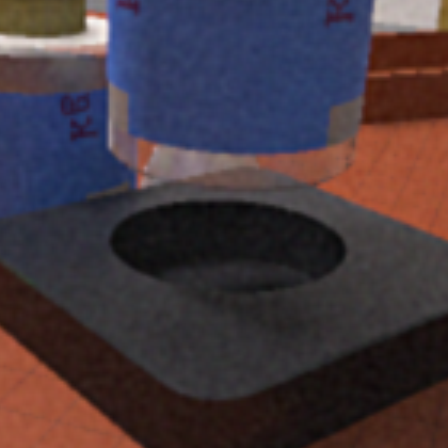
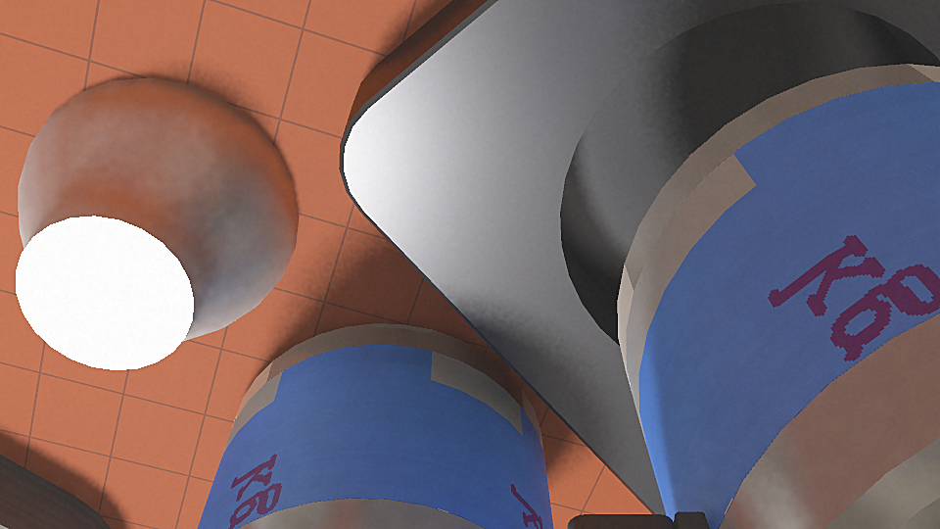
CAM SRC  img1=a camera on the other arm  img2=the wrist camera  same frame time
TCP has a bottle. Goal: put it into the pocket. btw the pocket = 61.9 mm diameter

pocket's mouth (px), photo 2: (767, 212)
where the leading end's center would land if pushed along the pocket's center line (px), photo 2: (791, 213)
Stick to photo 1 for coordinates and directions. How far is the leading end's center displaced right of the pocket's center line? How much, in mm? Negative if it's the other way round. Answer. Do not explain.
-0.1
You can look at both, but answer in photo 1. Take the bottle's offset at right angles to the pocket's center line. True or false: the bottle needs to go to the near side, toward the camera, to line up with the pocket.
False
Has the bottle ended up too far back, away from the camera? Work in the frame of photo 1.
No
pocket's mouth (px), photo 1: (228, 240)
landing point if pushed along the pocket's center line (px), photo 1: (227, 245)
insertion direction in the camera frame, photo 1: [-0.04, 0.88, 0.47]
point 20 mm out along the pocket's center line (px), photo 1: (232, 166)
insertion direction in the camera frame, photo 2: [-0.01, -0.45, 0.89]
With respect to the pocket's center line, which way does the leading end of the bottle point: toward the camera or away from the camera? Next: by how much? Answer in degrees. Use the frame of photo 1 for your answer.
0°
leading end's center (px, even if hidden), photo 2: (850, 292)
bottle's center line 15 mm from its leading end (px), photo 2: (899, 356)
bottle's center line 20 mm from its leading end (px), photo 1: (236, 70)
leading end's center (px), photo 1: (232, 153)
